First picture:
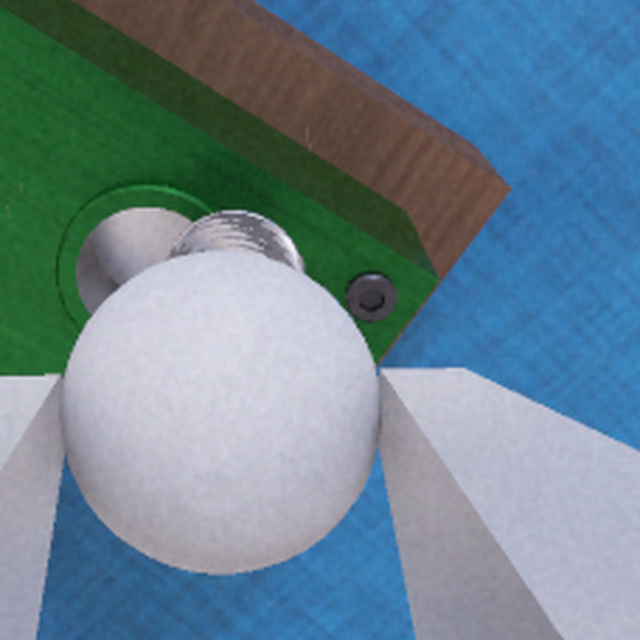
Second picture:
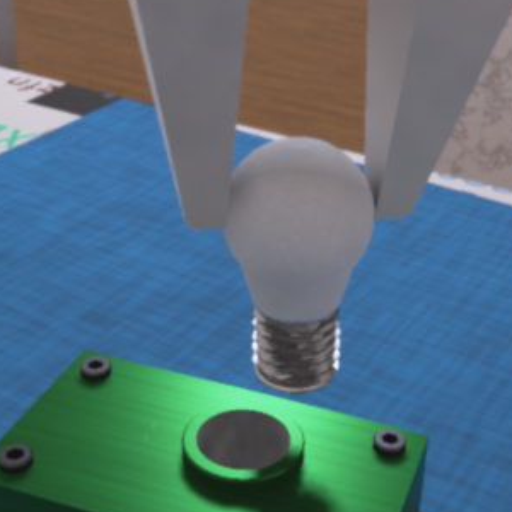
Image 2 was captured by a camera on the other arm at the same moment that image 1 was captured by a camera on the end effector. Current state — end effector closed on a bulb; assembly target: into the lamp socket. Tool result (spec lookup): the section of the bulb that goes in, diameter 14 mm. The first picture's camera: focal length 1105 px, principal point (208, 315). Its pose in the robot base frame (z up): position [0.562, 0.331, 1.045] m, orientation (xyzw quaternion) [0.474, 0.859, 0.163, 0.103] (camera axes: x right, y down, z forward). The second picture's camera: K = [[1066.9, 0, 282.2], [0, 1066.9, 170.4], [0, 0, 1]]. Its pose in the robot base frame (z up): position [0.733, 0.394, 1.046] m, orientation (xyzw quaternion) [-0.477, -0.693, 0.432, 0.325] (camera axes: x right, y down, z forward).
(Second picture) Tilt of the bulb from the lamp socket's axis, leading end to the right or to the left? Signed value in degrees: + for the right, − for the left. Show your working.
Leading end at (295, 370)
30 mm back along its center line: (297, 207)
If it were straight, that would be at (304, 207)
The difference has a component of 6.4 px to the left
At about 6.55 px/mm, that's 6.4 / 6.55 = 1.0 mm
Its back end leans asin(1.0 / 30) = 2° that way, so its leading end points to the right
=> 2

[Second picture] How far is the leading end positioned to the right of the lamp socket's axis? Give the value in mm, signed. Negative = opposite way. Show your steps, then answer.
Leading end at (295, 370), lamp socket at (243, 438)
Gap along the axis ≈ 9.6 mm
Pushed straight in, it lands at (293, 418)
Its miss has a component of 48.8 px to the right
Scale that way ≈ 6.04 px/mm
Offset = 48.8 / 6.04 = 8.1 mm
=> 8.1

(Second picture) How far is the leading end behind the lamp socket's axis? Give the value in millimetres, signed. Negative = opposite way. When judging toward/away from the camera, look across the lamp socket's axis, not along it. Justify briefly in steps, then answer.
The second picture: leading end at (295, 370), lamp socket at (243, 438)
The first picture: leading end at (234, 275), lamp socket at (148, 277)
Let g be the gap along the axis, d the offset away from the second picture's camera, and s the offset to the right in the second picture
s ≈ 8.1 mm
In the second picture it looks 11.0 mm out along the axis: 0.78 g + 0.62 d - 0.02 s = 11.0
In the first picture it looks -1.9 mm out along the axis: 0.35 g - 0.94 d + 0.01 s = -1.9
Solving: g = 9.7 mm, d = 5.7 mm
=> 5.7

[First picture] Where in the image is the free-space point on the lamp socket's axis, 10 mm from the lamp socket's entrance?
(141, 311)

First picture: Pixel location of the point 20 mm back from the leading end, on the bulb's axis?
(225, 359)

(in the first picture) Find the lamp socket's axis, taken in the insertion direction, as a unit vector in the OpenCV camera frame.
[0.02, -0.38, 0.93]

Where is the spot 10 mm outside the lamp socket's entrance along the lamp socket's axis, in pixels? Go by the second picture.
(245, 387)

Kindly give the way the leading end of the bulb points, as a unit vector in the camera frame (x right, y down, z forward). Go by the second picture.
[-0.01, 0.91, 0.42]

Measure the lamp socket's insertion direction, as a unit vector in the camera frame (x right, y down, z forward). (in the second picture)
[-0.04, 0.91, 0.42]

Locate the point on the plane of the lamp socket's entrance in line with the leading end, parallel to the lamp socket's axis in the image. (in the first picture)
(234, 244)
